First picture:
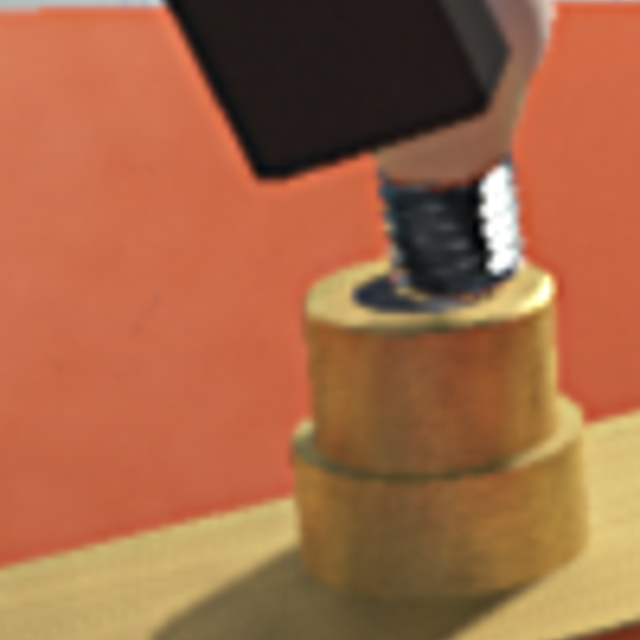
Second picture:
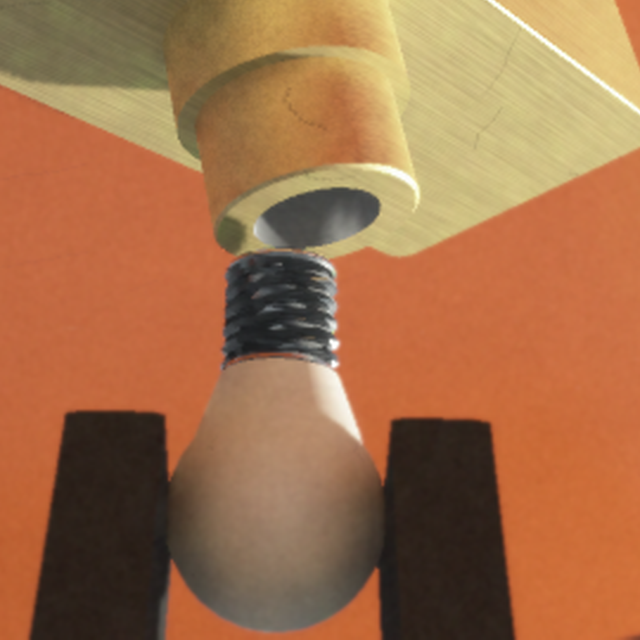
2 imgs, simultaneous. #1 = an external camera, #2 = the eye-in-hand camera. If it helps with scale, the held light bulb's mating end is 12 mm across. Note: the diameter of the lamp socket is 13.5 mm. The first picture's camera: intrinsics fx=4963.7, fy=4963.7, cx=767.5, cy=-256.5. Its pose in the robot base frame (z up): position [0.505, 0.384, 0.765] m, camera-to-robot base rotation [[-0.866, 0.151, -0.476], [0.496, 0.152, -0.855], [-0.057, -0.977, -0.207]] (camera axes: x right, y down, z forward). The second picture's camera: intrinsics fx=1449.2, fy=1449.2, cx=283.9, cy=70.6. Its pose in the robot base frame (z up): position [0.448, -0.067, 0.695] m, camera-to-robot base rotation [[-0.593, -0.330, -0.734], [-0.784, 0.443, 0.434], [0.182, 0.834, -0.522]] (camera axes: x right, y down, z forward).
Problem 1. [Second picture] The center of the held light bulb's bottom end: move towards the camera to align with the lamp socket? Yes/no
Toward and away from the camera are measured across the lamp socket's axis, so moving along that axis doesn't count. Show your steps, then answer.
The second picture: leading end at (281, 269), lamp socket at (317, 219)
The first picture: leading end at (456, 270), lamp socket at (426, 289)
Let g be the gap along the axis, d the offset away from the second picture's camera, and s the offset to the right in the second picture
s ≈ -4.8 mm
In the second picture it looks 4.3 mm out along the axis: 0.9 g + 0.43 d + 0.01 s = 4.3
In the first picture it looks 2.7 mm across the axis (right is positive): 0.99 d + 0.12 s = 2.7
Solving: g = 3.3 mm, d = 3.3 mm
Answer: yes
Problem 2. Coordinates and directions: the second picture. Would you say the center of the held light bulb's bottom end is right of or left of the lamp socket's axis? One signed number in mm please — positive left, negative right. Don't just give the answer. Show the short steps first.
Leading end at (281, 269), lamp socket at (317, 219)
Gap along the axis ≈ 3.2 mm
Pushed straight in, it lands at (276, 241)
Its miss has a component of 45.3 px left
Scale that way ≈ 9.54 px/mm
Offset = 45.3 / 9.54 = 4.7 mm
Answer: 4.7
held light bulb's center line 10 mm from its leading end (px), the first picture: (445, 169)
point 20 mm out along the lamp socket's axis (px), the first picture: (410, 70)
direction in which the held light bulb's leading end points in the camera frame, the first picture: [0.07, 0.91, 0.40]
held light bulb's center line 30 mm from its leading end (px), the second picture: (274, 564)
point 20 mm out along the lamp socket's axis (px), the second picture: (357, 402)
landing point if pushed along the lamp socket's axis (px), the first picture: (459, 305)
